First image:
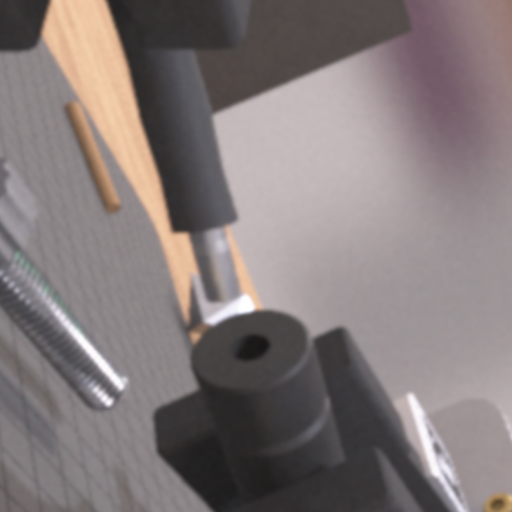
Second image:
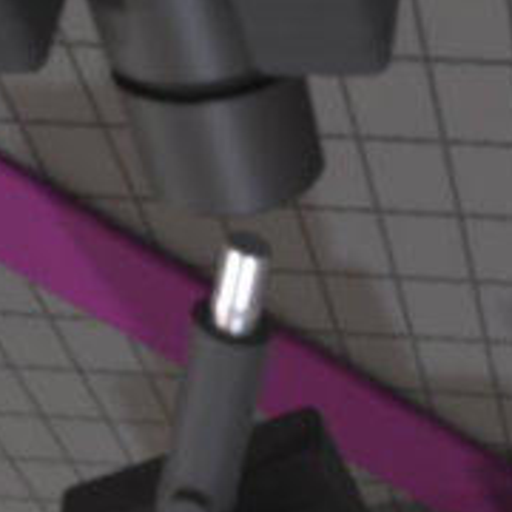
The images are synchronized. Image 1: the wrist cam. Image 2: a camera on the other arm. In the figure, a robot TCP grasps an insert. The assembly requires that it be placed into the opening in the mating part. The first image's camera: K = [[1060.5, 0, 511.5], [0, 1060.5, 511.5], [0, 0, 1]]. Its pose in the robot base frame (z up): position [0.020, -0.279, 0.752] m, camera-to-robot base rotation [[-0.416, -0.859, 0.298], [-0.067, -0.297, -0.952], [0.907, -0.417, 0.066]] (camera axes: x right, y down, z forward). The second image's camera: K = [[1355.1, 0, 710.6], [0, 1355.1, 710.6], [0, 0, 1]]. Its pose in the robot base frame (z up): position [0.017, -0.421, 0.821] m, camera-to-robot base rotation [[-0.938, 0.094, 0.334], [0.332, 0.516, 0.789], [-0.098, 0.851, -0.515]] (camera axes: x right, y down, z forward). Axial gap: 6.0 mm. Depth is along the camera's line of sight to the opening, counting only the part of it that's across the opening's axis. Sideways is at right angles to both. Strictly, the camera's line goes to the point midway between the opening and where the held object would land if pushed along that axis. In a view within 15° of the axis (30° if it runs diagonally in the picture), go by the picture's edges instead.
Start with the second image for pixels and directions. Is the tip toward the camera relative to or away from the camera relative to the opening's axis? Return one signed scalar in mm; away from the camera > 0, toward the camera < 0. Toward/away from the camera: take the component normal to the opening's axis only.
+1.2
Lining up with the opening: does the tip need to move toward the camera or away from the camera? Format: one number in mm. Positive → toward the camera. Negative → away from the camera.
+1.2
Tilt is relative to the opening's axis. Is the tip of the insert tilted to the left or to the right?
The tip is tilted to the right.
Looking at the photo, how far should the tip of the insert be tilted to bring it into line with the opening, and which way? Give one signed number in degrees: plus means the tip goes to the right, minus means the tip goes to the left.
-23°
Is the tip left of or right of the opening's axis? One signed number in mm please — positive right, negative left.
-0.6
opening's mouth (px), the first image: (250, 347)
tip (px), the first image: (224, 297)
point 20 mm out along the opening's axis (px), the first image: (193, 177)
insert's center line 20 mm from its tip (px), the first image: (166, 80)
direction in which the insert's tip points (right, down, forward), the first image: [0.13, 0.87, 0.47]
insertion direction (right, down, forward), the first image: [0.05, 0.62, 0.78]
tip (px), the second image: (249, 244)
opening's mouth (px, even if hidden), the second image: (238, 175)
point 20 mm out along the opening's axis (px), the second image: (300, 403)
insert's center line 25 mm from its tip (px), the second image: (199, 483)
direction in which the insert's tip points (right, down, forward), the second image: [0.41, -0.61, -0.68]
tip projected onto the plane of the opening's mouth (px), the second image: (228, 168)
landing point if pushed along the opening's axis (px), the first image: (240, 343)
